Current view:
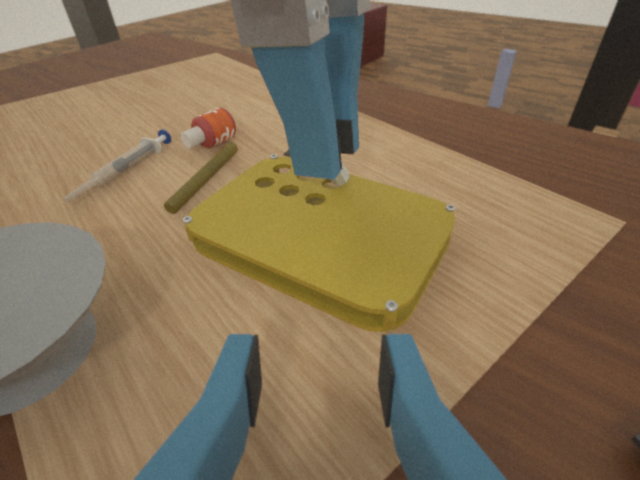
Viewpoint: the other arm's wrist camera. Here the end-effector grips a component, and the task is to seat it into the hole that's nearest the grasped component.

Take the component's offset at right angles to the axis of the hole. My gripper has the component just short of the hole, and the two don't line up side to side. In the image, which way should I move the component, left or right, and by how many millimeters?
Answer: Left, 5.0 mm
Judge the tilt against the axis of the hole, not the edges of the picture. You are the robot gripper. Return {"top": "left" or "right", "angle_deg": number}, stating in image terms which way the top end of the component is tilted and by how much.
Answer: {"top": "left", "angle_deg": 15.9}
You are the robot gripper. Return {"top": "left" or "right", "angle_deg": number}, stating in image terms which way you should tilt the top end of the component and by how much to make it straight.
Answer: {"top": "right", "angle_deg": 15.9}
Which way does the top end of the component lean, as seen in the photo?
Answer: Left
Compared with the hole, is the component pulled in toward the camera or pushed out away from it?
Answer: Pushed out
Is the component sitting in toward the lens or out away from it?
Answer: out
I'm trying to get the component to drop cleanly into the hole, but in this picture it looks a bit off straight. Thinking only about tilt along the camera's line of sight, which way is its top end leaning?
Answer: Toward the camera
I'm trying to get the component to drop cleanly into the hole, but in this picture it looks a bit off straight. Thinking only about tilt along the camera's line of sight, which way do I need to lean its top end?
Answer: Away from the camera
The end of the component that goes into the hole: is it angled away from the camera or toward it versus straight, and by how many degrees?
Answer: Away from the camera, 31.0°
